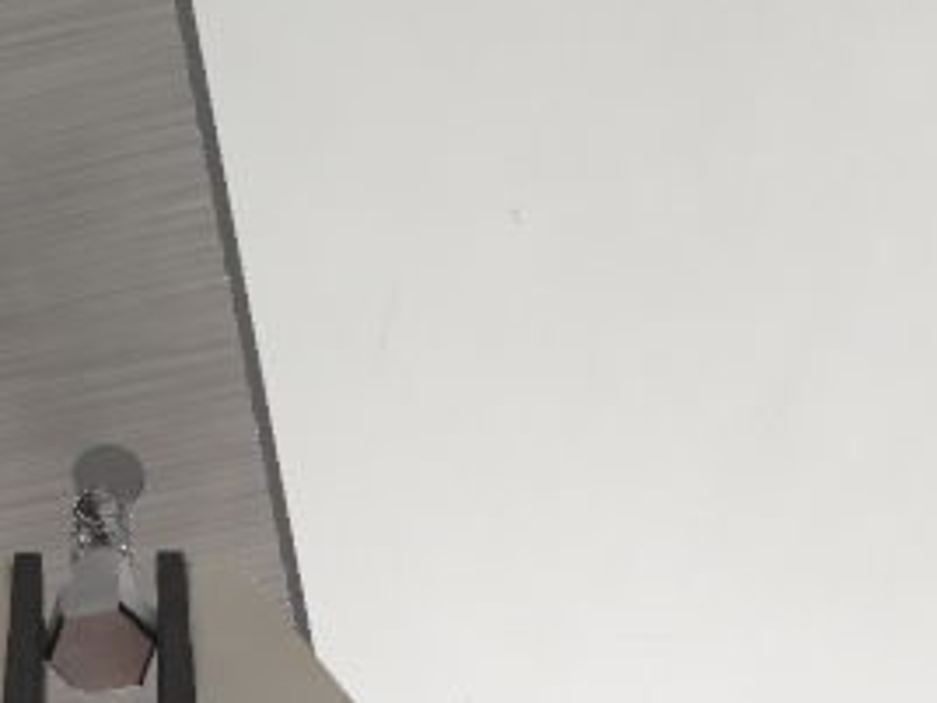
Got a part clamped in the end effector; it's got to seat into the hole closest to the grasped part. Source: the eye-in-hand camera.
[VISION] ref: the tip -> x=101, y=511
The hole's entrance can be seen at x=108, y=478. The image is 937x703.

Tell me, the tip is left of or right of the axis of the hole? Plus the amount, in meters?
0.001 m left
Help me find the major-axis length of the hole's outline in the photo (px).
74
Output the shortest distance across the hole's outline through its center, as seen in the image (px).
67
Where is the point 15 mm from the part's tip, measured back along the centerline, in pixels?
x=101, y=595
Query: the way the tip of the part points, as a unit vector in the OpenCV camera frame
[0.00, -0.52, 0.85]
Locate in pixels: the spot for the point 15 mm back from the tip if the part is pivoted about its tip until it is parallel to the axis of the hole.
x=101, y=595
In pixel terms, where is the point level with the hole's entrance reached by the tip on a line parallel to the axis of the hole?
x=101, y=476
